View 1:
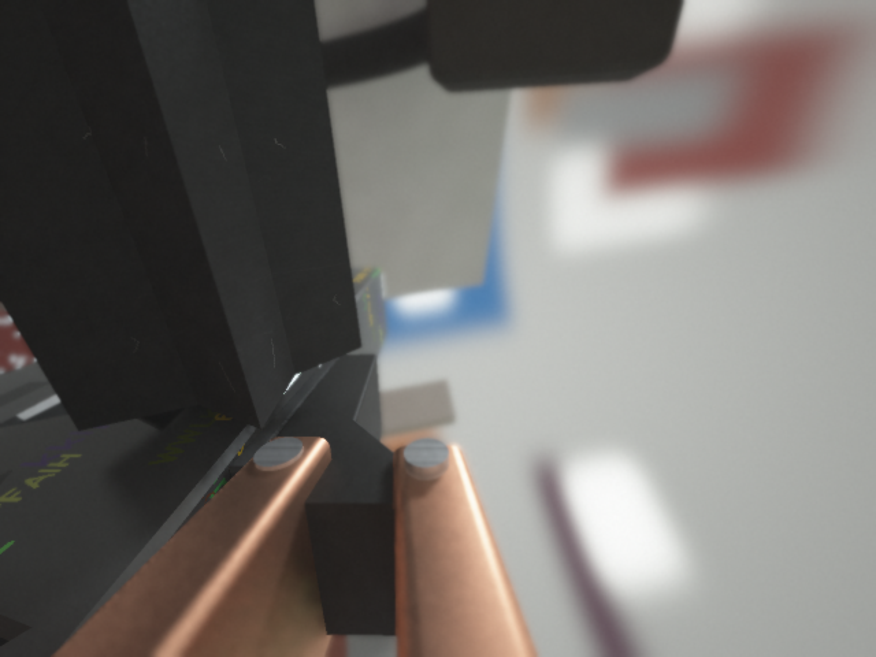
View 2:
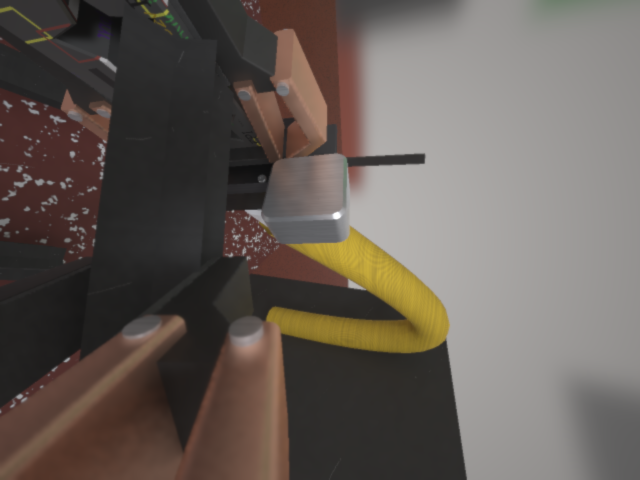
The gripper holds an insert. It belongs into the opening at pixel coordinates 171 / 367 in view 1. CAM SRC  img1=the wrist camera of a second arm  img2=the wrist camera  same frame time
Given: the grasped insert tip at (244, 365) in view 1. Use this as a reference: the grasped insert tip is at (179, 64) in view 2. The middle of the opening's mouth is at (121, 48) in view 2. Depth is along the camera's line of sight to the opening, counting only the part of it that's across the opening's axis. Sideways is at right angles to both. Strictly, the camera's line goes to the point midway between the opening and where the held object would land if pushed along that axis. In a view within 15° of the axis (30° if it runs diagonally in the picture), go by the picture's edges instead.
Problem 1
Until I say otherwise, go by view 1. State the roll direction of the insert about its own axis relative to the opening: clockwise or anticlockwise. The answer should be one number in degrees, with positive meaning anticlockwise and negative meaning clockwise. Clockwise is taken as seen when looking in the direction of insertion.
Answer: 0
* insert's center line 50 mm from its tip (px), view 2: (164, 220)
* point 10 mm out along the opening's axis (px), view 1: (148, 311)
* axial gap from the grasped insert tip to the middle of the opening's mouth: 3.1 mm

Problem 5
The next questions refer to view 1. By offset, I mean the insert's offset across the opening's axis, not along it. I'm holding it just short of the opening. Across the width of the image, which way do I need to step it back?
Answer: To the left.

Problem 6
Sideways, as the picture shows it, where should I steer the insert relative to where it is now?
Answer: Further left

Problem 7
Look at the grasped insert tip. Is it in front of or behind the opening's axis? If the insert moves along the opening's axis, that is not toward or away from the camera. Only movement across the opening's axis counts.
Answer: in front

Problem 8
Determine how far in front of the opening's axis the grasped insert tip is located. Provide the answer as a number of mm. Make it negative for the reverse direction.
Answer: 14.3

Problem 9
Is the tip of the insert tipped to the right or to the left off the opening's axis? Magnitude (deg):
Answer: right, 1°
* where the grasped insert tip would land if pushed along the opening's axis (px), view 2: (180, 55)
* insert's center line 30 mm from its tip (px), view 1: (171, 132)

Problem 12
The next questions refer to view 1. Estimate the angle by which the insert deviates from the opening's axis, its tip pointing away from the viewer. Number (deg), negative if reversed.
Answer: -1
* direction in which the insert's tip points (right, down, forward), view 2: [0.02, -0.99, 0.11]
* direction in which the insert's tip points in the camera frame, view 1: [0.03, 0.92, 0.40]
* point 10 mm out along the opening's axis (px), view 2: (118, 78)
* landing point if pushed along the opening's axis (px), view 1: (249, 383)

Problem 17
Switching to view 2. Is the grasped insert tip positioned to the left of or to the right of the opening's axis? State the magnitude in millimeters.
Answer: right, 14.3 mm

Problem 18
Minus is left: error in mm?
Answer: 14.3 mm
